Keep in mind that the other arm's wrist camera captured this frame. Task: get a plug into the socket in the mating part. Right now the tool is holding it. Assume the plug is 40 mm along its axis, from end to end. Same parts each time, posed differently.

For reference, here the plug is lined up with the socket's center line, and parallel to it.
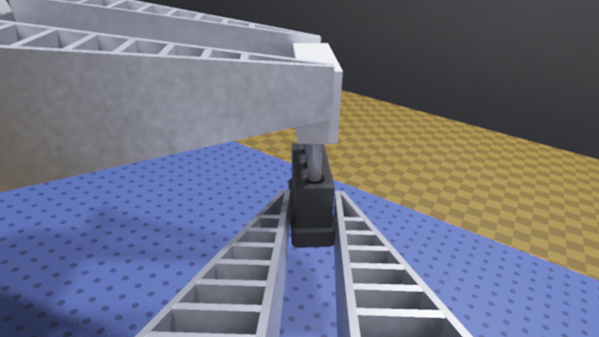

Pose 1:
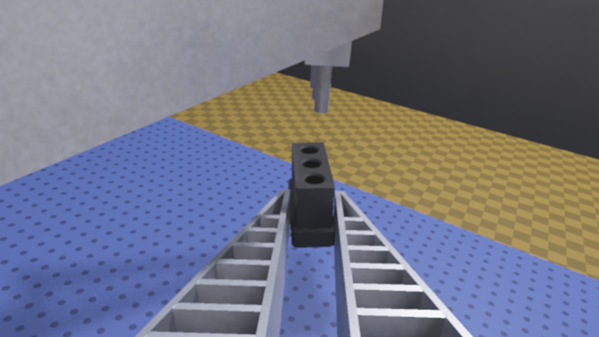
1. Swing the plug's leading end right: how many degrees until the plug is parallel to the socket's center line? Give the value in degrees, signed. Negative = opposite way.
2
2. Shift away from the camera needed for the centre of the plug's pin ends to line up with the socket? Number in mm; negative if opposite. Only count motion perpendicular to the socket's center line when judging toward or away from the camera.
-2.1
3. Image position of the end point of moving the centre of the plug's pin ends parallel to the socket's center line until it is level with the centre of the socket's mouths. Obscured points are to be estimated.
(315, 160)
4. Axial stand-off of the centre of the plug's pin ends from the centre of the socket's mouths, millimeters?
24.7 mm

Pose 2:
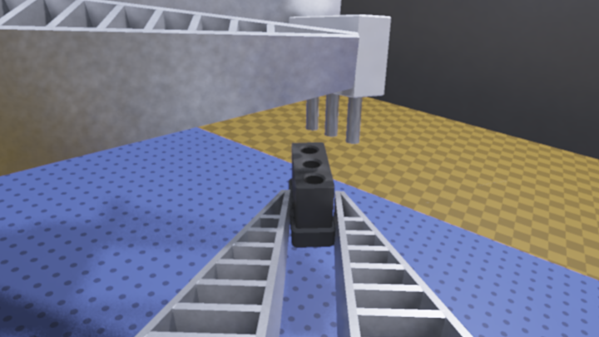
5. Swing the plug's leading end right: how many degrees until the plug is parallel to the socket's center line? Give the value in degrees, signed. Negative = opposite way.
-1
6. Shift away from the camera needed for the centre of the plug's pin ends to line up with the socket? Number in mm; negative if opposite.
-0.8
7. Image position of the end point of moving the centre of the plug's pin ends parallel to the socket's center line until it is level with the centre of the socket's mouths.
(329, 162)
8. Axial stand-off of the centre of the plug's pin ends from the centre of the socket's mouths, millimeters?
11.4 mm

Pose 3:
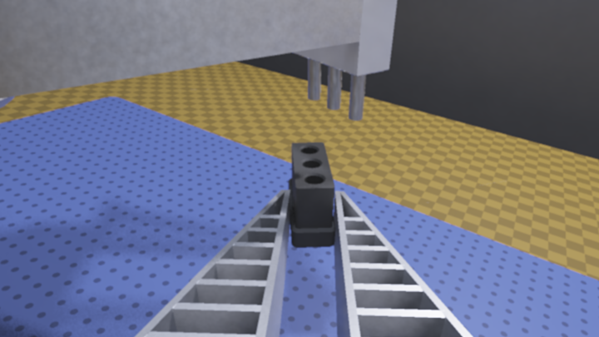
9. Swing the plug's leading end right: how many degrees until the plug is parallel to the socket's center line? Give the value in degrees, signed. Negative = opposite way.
-1
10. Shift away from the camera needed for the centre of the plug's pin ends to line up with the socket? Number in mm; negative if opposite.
-1.0
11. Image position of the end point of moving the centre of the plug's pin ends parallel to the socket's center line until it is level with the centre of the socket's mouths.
(330, 162)
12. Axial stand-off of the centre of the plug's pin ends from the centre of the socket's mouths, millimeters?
22.0 mm

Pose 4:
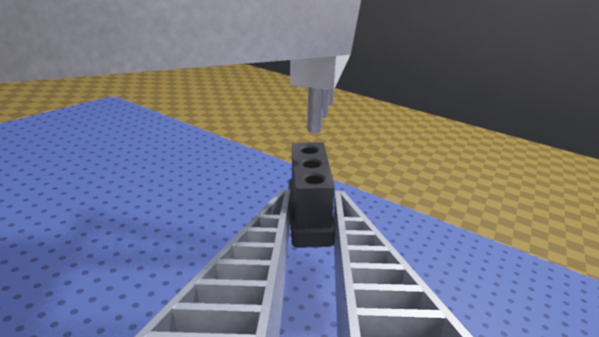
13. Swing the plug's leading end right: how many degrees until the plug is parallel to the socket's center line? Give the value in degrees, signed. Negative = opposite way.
0
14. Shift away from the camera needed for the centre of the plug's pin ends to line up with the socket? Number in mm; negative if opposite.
2.4
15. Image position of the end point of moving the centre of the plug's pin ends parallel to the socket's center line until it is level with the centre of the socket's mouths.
(318, 166)
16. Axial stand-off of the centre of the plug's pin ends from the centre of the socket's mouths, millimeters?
20.0 mm

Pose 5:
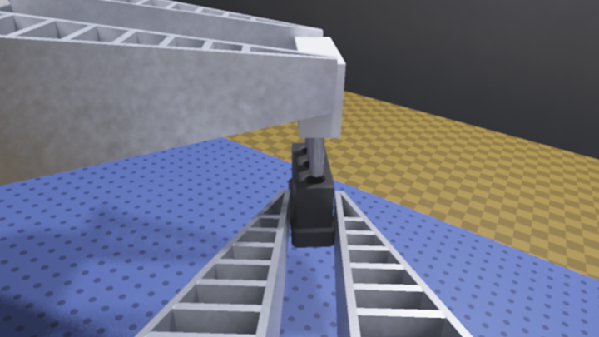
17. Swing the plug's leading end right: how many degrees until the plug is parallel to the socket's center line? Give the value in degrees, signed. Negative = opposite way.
0
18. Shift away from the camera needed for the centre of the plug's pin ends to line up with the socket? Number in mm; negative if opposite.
0.8
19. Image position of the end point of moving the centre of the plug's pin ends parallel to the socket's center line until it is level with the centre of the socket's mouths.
(313, 164)
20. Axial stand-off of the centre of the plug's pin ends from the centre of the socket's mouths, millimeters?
2.4 mm

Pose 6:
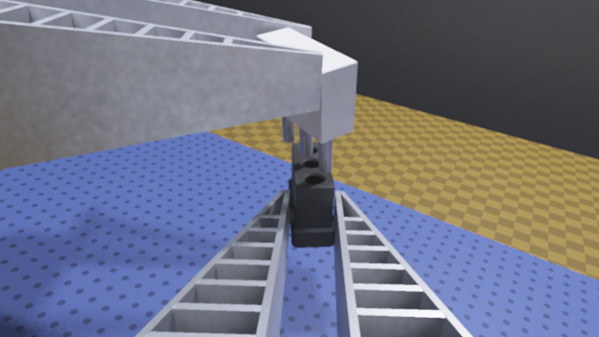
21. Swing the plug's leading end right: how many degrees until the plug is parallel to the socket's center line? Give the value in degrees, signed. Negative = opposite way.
-3
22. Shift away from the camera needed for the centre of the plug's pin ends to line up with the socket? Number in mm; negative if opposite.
0.6
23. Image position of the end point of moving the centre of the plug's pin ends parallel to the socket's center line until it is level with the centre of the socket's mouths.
(306, 163)
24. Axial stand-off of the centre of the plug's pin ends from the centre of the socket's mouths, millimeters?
4.3 mm

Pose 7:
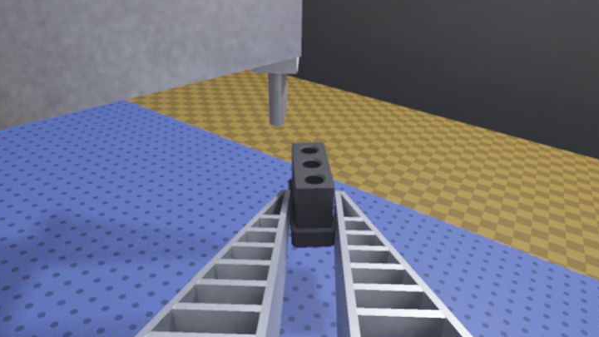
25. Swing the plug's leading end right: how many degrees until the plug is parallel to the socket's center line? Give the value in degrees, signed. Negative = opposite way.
-1
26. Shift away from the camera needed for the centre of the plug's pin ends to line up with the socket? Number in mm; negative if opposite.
4.4
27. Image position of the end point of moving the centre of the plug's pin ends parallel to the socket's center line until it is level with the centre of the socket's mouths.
(279, 168)
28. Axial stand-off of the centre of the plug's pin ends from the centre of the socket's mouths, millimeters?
20.4 mm
